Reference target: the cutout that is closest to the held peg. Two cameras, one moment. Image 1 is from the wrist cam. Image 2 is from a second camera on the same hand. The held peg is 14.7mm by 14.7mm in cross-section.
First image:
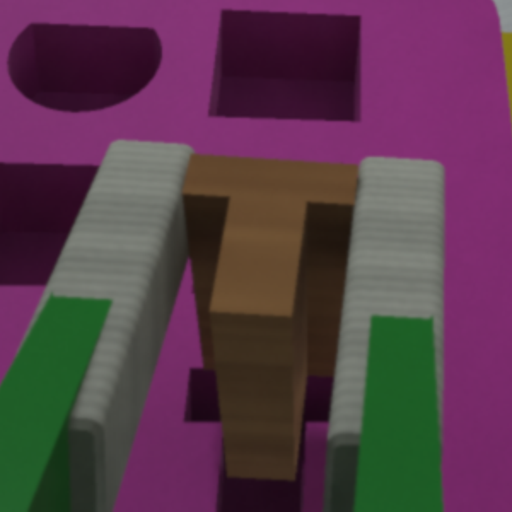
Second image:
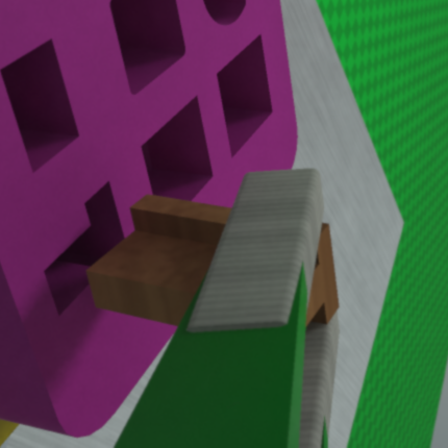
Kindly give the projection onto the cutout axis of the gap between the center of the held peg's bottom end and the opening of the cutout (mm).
5.7
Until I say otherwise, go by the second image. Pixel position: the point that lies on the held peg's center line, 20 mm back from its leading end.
(236, 282)
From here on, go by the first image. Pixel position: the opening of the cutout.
(263, 443)
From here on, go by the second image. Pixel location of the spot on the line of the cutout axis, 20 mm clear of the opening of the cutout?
(204, 276)
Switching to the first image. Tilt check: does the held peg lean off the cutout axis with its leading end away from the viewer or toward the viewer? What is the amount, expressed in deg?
4 degrees away
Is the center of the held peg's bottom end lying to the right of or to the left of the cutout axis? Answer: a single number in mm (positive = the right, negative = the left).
0.5
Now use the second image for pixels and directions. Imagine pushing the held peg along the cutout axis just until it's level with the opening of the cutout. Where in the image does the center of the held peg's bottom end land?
(93, 254)
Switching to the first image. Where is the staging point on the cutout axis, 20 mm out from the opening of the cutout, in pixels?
(269, 334)
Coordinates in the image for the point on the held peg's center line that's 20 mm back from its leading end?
(266, 304)
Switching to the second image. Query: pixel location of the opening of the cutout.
(88, 256)
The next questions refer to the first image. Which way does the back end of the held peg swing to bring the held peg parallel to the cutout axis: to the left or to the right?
right
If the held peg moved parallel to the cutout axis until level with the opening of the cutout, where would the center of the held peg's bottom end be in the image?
(269, 432)
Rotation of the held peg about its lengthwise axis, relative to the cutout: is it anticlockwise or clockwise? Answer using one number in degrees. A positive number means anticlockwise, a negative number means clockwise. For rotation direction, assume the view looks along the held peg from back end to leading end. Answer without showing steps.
-4
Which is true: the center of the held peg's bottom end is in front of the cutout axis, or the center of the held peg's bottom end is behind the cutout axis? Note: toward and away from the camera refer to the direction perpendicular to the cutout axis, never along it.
behind
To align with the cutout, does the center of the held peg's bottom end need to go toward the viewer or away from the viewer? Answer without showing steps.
toward
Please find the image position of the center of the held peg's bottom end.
(271, 404)
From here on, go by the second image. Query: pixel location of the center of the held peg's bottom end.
(124, 259)
